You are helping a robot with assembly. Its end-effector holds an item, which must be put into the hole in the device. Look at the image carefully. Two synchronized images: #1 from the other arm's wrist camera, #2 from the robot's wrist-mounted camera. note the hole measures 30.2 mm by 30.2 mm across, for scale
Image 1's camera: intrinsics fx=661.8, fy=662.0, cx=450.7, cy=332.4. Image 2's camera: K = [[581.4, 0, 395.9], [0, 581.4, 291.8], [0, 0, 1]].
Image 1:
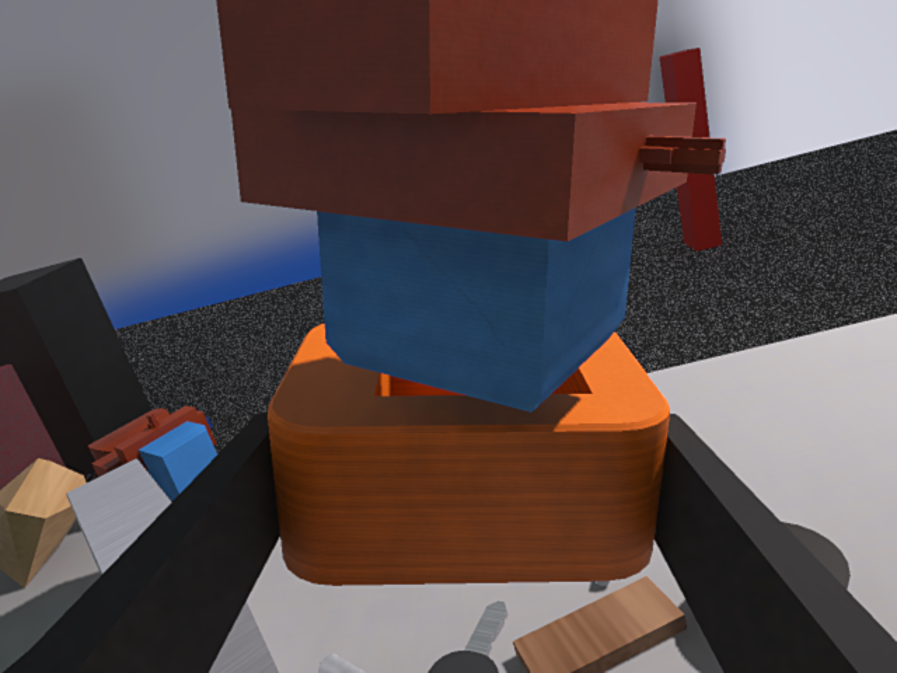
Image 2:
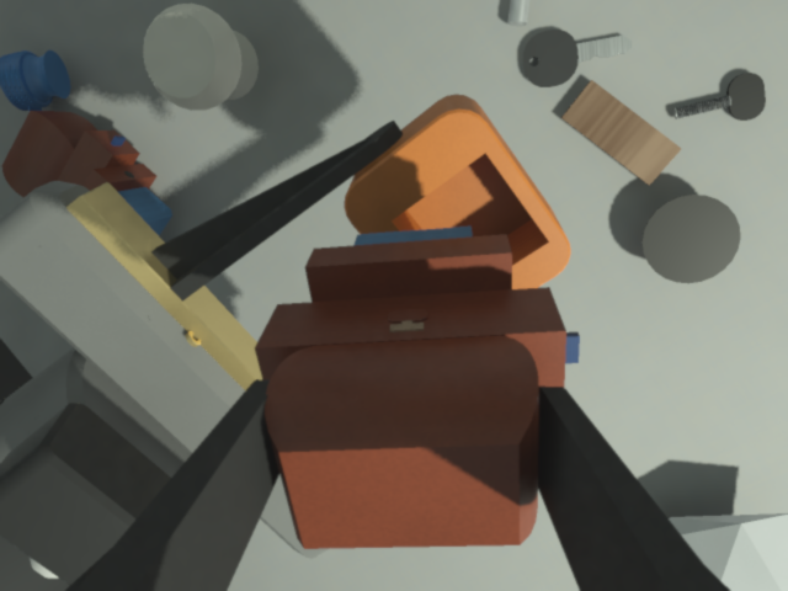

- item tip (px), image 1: [482, 350]
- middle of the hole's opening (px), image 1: [477, 354]
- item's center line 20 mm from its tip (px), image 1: [486, 197]
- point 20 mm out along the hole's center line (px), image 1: [479, 229]
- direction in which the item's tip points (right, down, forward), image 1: [0.00, 0.94, 0.35]
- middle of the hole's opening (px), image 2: [470, 231]
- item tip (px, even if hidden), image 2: [418, 276]
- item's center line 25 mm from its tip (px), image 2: [415, 324]
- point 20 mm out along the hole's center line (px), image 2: [475, 262]
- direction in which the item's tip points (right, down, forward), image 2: [0.06, -0.47, 0.88]
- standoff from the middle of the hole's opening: 7.2 mm
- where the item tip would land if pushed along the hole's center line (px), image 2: [419, 264]
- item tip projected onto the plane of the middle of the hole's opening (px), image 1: [482, 400]
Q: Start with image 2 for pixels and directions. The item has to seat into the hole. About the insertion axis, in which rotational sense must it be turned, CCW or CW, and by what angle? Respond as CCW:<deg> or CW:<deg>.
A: CCW:32
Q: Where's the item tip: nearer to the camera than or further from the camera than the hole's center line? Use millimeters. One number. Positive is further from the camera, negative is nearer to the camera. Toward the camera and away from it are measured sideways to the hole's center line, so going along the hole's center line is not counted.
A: 9.1
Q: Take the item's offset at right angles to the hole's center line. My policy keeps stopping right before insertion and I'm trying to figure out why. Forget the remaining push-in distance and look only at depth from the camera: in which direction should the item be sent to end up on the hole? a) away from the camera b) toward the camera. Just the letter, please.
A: b
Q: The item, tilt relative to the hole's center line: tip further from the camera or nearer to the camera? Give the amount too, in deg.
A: 0°
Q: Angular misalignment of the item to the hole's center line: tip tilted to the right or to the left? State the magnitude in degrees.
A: 0°
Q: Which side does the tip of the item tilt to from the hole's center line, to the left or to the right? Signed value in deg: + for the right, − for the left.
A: 0
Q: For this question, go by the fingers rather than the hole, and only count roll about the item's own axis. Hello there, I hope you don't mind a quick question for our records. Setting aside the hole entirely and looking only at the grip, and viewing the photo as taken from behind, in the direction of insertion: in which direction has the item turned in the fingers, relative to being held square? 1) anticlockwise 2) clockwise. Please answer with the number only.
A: 1
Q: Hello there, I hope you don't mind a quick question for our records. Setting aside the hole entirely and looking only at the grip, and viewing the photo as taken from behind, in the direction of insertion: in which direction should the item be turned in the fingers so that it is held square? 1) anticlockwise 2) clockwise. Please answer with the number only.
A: 2
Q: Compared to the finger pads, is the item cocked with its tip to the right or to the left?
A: right
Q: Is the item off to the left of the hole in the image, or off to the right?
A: It's off to the left.
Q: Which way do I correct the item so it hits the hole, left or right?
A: right
